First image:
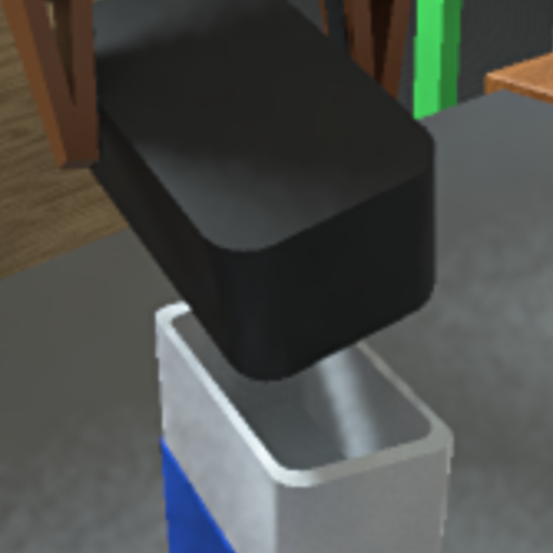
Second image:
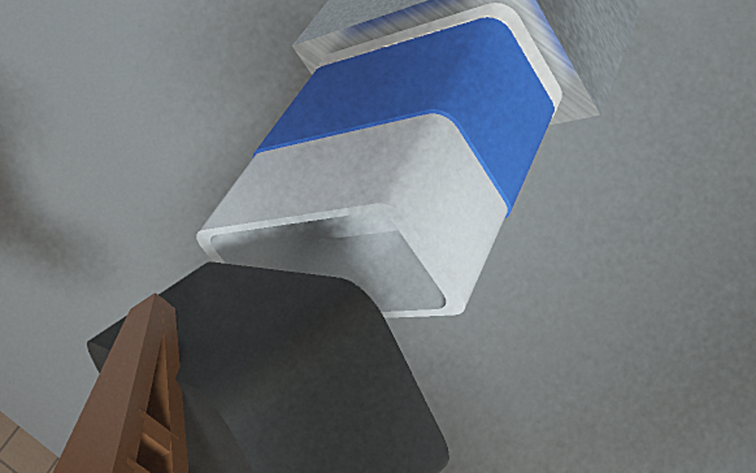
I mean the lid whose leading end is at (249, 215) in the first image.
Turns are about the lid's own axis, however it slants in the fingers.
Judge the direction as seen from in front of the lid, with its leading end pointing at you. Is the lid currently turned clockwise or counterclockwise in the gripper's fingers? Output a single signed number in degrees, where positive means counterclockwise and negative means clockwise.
-11.1
